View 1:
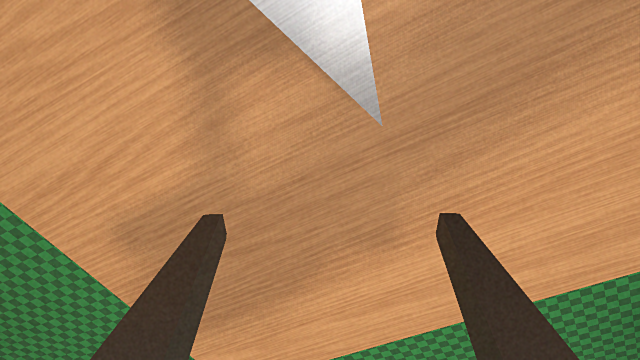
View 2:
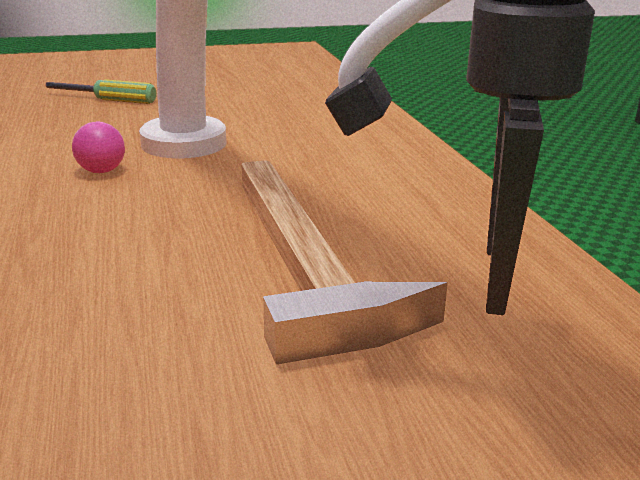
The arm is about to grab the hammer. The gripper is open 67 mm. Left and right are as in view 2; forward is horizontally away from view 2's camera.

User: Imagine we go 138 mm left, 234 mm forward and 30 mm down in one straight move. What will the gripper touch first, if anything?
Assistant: The hammer
